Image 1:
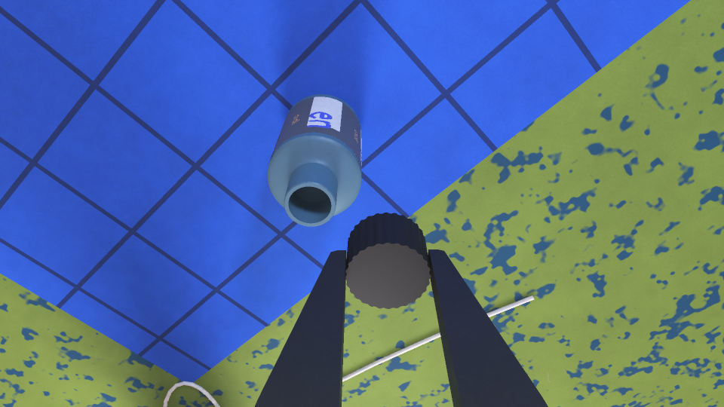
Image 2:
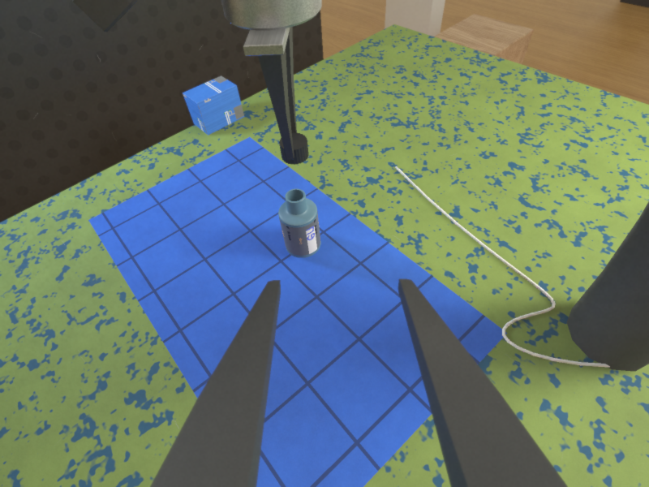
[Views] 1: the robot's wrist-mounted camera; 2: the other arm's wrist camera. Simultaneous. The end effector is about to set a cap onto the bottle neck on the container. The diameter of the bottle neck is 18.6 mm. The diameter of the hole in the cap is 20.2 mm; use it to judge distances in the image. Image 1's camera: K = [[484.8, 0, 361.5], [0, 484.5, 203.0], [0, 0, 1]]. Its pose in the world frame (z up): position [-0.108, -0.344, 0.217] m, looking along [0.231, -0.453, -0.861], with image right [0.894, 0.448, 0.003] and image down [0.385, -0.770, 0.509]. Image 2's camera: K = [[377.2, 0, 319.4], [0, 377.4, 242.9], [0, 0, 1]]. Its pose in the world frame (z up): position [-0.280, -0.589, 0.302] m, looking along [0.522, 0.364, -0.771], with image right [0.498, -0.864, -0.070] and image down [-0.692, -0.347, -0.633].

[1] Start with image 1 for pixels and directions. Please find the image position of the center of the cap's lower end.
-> (386,245)

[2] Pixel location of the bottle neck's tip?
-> (309,205)

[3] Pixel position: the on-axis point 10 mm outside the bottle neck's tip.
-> (307,220)

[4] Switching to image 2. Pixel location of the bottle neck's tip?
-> (295,195)

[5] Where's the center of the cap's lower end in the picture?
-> (295,155)

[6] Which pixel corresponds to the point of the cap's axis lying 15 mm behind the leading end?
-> (293,141)

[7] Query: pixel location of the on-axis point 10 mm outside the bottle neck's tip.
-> (293,187)

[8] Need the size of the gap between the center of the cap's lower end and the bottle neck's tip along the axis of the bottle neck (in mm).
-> 24.0 mm

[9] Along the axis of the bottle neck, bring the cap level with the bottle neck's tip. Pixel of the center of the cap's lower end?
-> (298,176)

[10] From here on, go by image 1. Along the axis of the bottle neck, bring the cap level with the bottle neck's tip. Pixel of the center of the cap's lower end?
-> (383,206)

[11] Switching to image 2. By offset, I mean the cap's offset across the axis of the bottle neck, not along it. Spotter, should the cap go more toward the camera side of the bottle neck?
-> Yes

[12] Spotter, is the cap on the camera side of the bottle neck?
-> No

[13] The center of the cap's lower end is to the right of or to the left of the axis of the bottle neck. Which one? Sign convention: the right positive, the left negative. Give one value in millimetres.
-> 5.6

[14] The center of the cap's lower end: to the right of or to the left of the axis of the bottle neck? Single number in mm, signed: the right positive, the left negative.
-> 5.6
